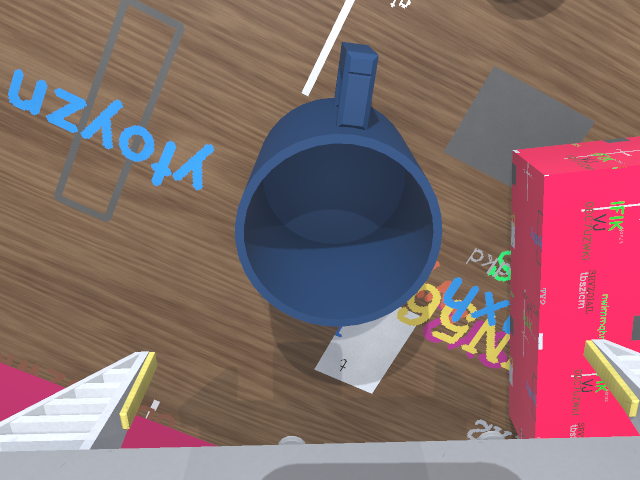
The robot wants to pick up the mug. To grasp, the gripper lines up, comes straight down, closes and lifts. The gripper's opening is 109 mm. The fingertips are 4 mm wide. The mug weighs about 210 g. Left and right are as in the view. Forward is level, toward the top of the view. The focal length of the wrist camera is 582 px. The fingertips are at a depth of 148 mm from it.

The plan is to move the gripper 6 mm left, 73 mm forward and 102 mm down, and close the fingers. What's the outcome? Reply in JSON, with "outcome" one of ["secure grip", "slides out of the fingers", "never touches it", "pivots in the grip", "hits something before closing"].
{"outcome": "never touches it"}
